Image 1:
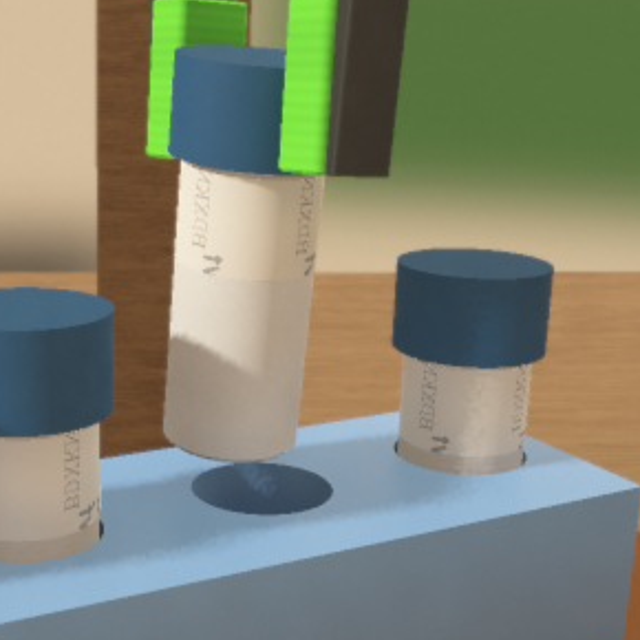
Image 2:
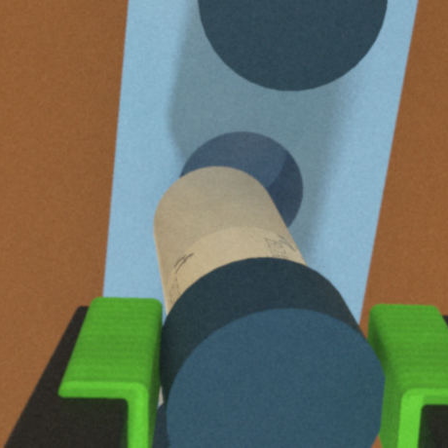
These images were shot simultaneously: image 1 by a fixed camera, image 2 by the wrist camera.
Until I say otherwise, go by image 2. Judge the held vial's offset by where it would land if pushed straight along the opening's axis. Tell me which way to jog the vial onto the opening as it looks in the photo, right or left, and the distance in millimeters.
Right, 5.4 millimeters
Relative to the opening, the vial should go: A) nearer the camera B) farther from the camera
A
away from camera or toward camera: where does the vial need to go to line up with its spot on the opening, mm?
toward camera, 2.3 mm
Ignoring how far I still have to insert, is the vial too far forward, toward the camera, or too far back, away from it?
It's too far back.
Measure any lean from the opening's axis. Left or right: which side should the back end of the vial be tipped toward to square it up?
Left
